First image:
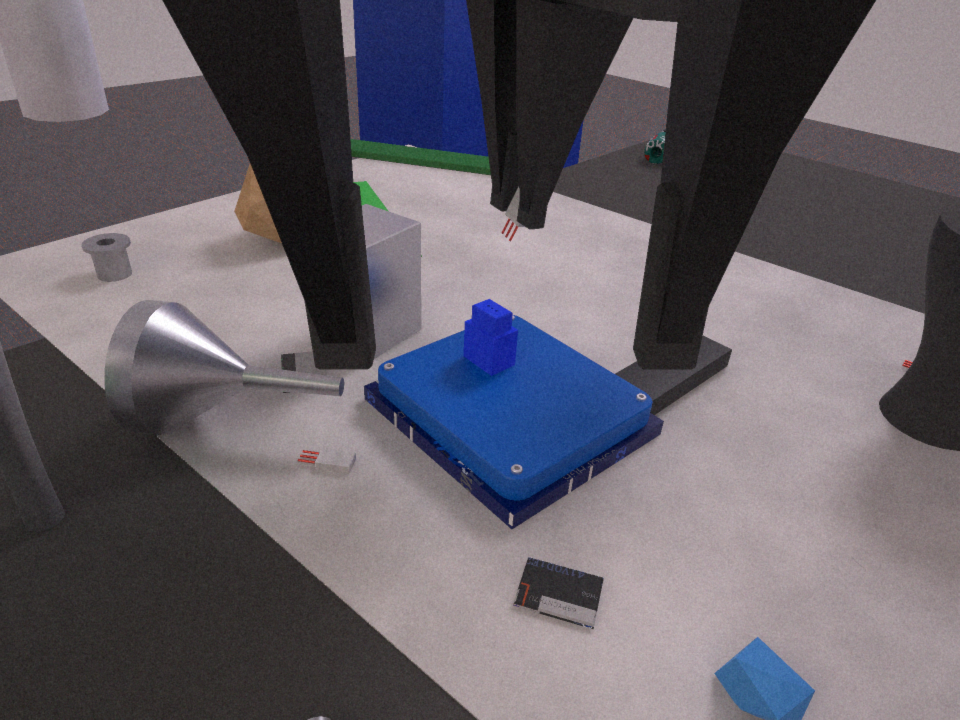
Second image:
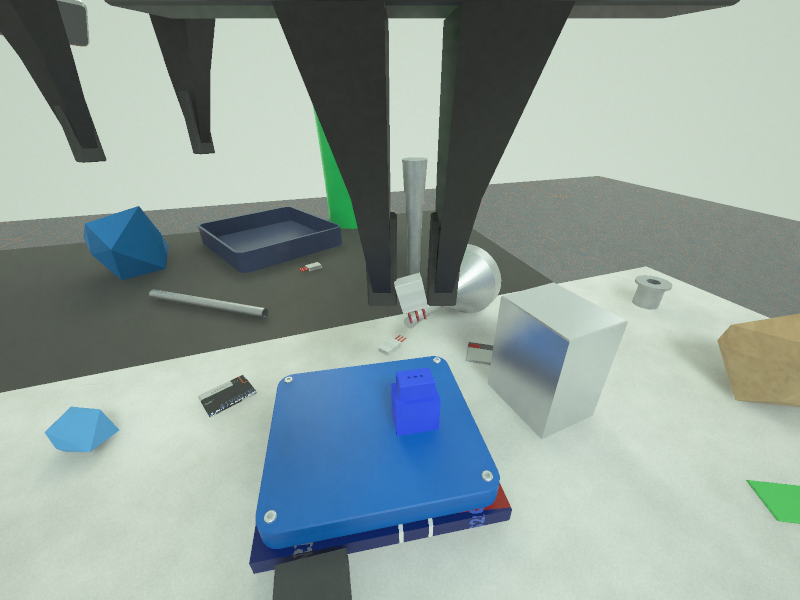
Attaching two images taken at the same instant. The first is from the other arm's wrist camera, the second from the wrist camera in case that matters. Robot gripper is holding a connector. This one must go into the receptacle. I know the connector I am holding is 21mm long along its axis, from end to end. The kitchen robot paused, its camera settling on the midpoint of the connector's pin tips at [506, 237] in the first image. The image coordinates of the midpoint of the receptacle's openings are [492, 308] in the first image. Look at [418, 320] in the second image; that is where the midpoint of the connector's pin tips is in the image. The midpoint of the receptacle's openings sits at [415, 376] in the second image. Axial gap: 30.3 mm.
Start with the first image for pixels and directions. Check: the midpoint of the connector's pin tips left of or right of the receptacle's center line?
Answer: right

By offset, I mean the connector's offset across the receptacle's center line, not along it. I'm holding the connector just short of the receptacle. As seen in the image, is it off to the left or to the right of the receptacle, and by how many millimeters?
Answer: To the right, 3.5 mm

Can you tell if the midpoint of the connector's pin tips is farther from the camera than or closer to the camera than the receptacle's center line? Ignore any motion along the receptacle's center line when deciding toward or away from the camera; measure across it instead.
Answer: farther

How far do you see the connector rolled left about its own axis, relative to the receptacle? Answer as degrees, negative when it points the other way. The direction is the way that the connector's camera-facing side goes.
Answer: +3

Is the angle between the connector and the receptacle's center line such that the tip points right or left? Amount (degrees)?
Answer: left, 22°

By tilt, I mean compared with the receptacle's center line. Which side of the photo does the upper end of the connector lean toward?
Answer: The right.

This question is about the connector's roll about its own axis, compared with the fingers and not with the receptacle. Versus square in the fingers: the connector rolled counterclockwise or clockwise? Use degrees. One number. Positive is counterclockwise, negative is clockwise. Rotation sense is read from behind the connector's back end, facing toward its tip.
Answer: +10
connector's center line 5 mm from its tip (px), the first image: [511, 226]
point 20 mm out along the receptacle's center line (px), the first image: [495, 264]
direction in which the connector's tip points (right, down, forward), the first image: [-0.41, 0.75, 0.52]
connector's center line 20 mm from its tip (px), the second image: [407, 281]
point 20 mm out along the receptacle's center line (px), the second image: [415, 336]
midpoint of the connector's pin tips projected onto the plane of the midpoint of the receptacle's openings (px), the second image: [417, 384]
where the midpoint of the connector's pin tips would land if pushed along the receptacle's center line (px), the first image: [501, 305]

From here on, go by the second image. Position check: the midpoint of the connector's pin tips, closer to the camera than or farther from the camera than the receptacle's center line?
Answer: closer
